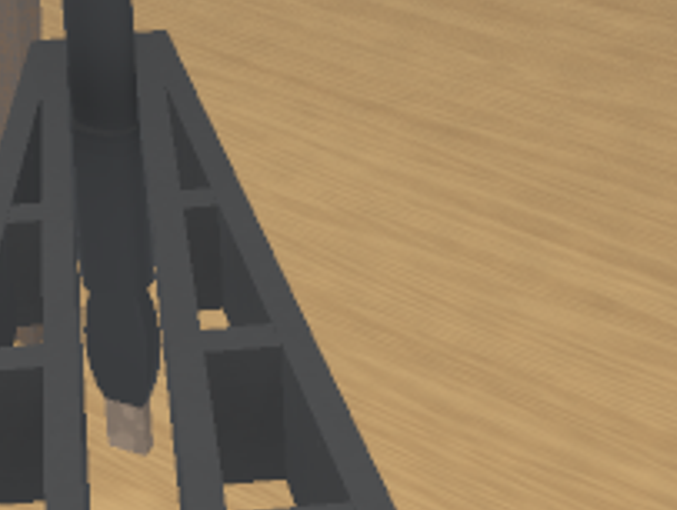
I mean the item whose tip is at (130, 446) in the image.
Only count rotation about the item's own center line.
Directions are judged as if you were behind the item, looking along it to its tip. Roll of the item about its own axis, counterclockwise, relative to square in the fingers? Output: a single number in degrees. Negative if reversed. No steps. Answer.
-29

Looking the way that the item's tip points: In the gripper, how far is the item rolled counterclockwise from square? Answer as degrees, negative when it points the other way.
-29
